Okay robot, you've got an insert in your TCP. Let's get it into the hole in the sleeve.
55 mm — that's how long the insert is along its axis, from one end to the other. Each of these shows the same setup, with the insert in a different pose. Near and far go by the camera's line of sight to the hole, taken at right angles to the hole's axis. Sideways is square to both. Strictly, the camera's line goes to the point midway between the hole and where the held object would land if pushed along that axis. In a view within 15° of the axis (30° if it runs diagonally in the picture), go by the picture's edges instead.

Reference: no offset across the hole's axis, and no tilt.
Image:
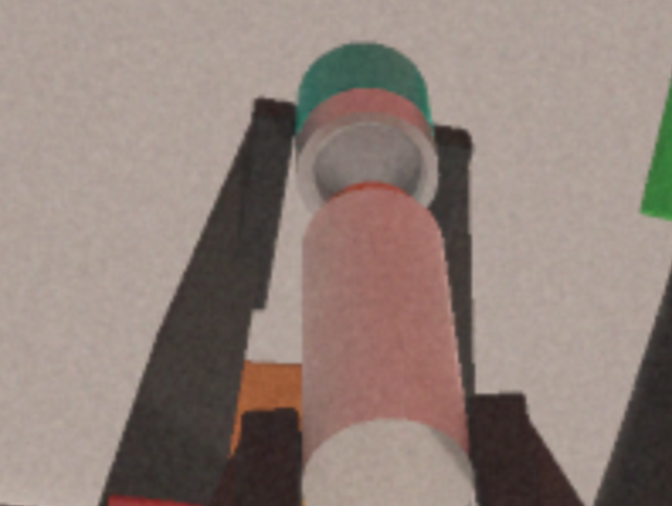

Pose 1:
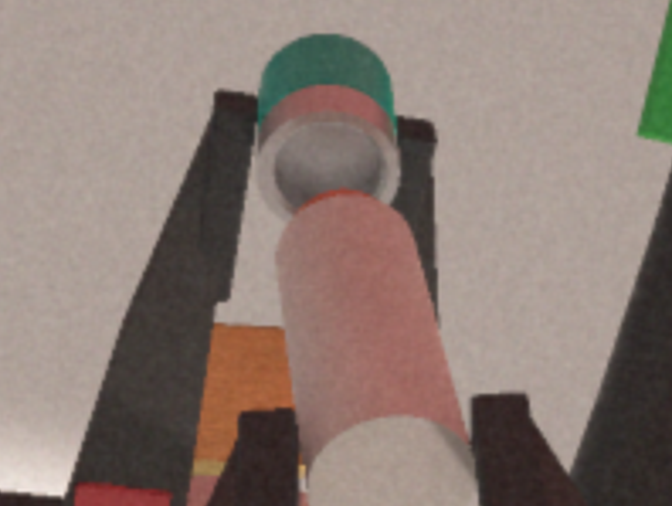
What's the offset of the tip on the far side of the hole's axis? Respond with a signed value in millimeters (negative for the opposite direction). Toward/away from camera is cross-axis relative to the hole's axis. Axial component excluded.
2
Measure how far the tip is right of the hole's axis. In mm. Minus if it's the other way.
2
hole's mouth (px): (327, 174)
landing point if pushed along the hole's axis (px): (338, 184)

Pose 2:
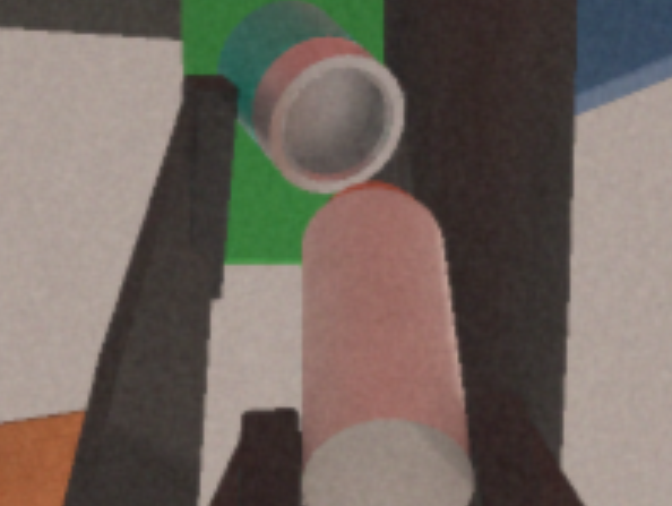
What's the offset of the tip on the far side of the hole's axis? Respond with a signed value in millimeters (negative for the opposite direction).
7
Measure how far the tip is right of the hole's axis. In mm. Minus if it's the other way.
-6
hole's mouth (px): (337, 125)
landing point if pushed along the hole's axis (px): (332, 183)

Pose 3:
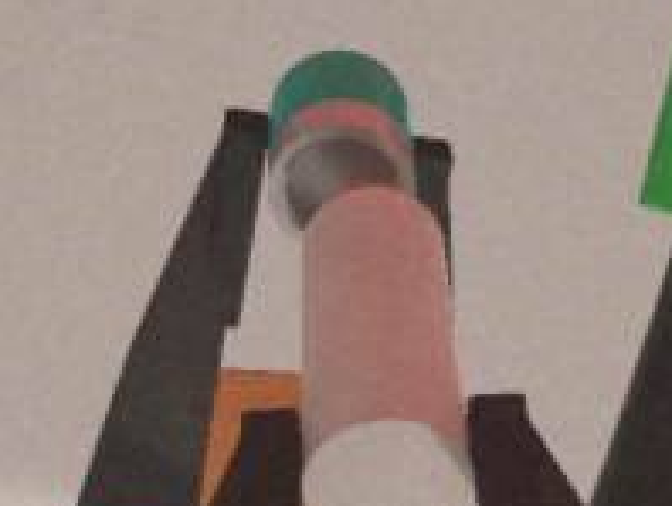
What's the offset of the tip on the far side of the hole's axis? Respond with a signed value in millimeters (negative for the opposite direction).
3
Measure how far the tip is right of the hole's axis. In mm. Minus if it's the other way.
4
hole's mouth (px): (341, 191)
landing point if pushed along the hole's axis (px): (369, 207)

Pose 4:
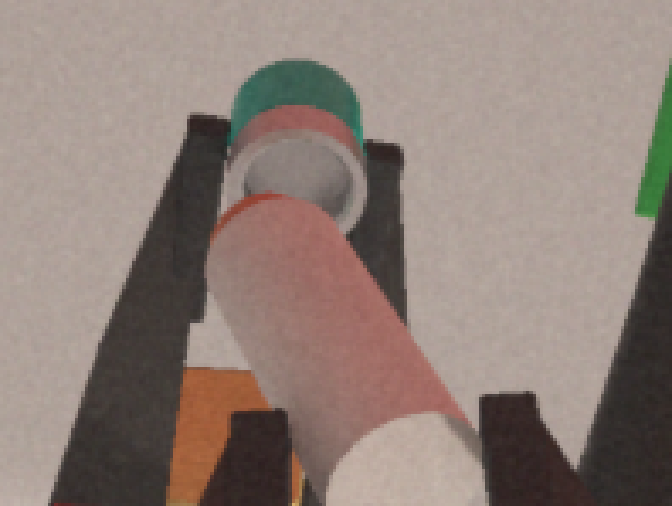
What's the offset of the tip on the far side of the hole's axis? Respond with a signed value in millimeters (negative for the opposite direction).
-3
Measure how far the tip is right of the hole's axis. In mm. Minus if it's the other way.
-5
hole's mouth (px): (296, 191)
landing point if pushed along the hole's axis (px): (263, 172)

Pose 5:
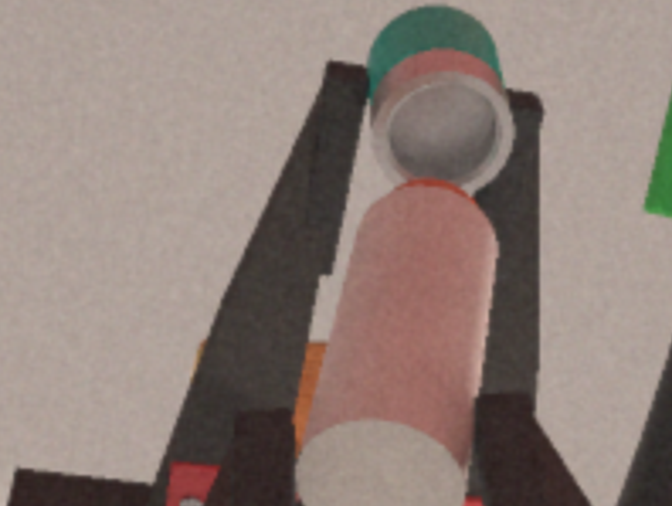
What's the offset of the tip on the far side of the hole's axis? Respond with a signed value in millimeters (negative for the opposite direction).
3
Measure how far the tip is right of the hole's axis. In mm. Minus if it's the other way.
-3
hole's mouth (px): (442, 137)
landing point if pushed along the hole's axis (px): (422, 156)

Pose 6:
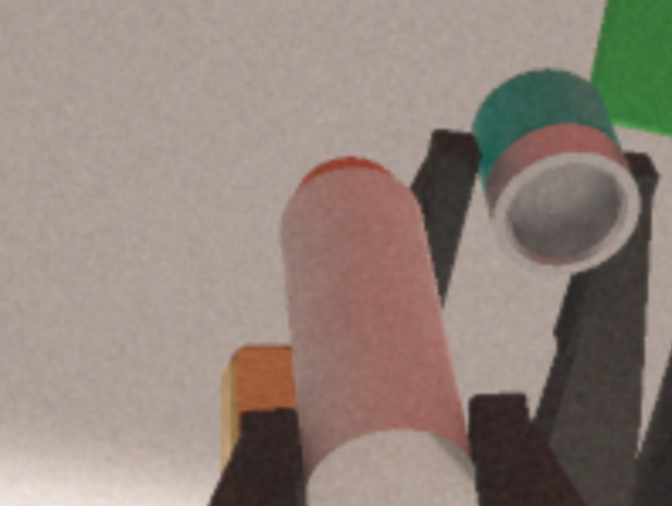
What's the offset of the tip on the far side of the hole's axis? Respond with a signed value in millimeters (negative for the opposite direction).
-12
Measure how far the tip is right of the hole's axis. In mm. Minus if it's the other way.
-30
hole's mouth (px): (566, 215)
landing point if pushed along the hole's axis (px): (346, 198)

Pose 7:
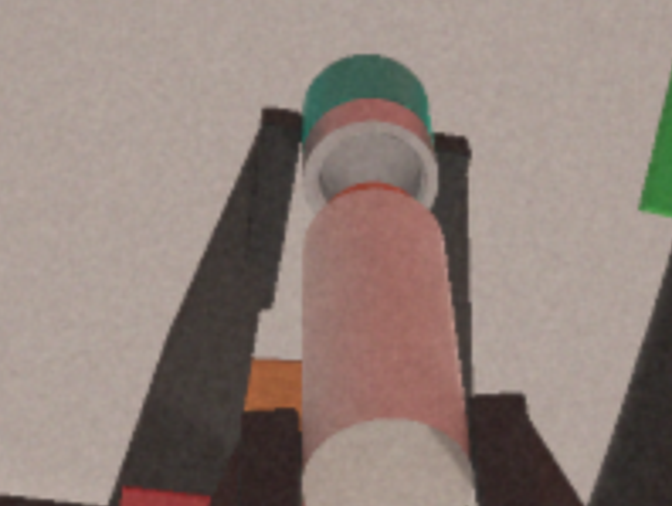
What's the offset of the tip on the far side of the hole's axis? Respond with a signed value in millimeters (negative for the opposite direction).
-7
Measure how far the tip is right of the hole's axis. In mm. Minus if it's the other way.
0
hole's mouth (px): (370, 182)
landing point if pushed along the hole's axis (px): (366, 145)
